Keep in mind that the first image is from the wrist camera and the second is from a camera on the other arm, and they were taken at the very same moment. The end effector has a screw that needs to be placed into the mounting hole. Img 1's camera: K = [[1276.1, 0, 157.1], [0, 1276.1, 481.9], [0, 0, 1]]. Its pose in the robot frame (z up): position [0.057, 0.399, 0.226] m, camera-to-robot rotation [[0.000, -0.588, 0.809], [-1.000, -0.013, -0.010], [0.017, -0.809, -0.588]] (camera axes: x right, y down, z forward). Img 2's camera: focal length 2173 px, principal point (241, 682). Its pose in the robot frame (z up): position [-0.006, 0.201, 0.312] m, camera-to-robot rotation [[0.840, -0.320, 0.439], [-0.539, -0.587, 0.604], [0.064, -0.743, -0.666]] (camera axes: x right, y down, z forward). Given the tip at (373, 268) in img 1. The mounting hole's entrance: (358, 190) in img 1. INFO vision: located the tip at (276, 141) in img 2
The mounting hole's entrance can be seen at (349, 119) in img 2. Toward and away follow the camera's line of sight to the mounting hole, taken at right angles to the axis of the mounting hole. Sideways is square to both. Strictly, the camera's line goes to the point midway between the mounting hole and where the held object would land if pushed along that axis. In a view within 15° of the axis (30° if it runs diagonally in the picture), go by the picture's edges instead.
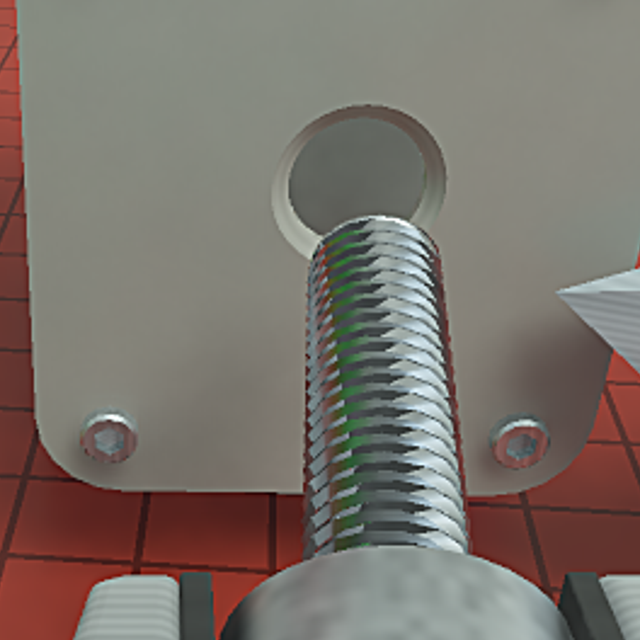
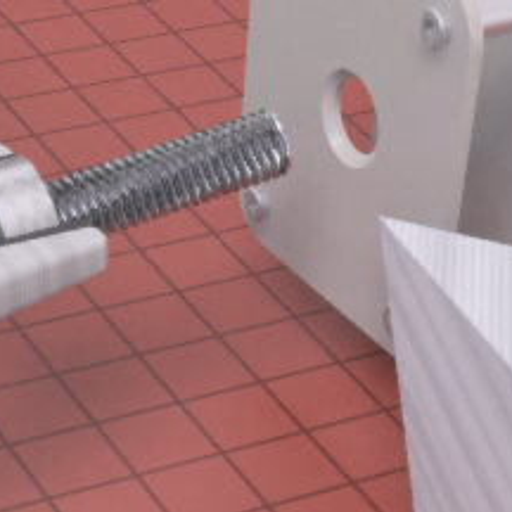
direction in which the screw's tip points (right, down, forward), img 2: [0.89, -0.37, 0.28]
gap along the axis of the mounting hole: 10.0 mm

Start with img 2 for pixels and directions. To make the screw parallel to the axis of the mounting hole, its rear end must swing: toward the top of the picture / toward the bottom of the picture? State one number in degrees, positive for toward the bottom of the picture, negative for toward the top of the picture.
-4.2
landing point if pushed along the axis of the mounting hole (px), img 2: (347, 123)
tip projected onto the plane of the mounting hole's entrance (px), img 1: (353, 200)

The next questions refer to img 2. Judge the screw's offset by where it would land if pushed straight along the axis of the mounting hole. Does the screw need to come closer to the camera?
Yes.
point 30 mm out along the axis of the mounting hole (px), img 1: (440, 447)
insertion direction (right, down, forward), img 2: [0.84, -0.32, 0.44]

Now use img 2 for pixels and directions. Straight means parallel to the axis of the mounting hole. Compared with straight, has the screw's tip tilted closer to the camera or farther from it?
Closer to the camera.
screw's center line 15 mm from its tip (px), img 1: (381, 436)
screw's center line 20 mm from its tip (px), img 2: (119, 195)
